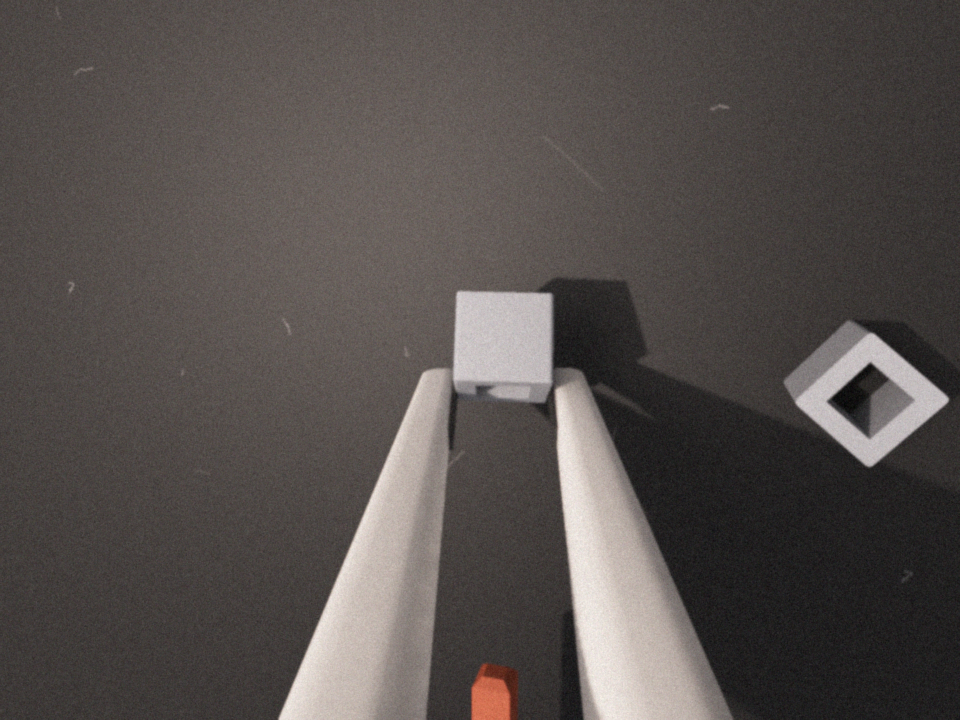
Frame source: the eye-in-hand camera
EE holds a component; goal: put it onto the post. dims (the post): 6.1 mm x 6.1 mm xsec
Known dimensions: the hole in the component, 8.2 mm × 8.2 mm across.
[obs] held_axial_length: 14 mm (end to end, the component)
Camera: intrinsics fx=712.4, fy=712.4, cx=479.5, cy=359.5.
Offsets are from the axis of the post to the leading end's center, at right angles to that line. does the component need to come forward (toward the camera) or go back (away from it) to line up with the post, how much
forward, 3 mm
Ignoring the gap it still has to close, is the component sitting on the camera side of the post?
No
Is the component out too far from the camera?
Yes
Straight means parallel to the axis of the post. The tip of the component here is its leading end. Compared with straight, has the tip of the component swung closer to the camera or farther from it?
closer
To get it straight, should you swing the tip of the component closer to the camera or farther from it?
farther
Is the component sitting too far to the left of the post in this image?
No
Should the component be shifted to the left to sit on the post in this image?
Yes
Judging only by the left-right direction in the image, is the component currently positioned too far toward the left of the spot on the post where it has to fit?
No
